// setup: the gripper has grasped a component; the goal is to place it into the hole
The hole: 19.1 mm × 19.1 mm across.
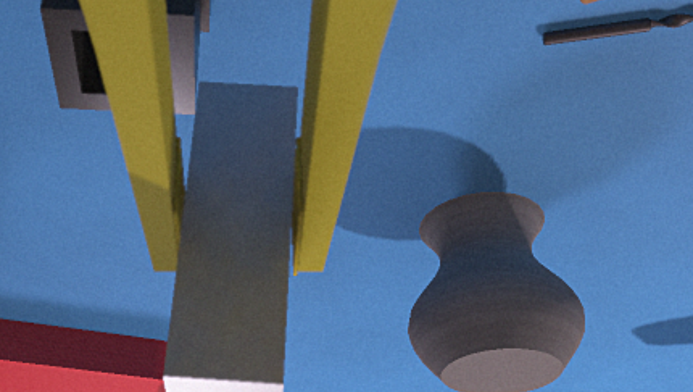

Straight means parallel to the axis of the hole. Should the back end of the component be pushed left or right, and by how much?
Right, 2°
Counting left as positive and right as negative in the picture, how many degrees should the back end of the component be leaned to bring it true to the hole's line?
-2°
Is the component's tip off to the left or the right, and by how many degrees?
The right, 2°
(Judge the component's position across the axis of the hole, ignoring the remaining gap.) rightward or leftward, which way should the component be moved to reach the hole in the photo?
leftward
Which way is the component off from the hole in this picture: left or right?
right
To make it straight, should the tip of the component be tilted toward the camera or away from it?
The tip should be tilted 2° away from the camera.
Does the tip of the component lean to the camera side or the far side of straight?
It leans to the camera side, by 2°.
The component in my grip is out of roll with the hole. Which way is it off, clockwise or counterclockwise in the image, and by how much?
Counterclockwise, by 2°.
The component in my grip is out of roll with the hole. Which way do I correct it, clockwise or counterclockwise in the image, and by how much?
Clockwise, by 2°.
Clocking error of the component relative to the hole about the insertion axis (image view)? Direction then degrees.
CCW 2 deg
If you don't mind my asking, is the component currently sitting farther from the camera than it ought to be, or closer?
closer
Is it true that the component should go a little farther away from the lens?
Yes
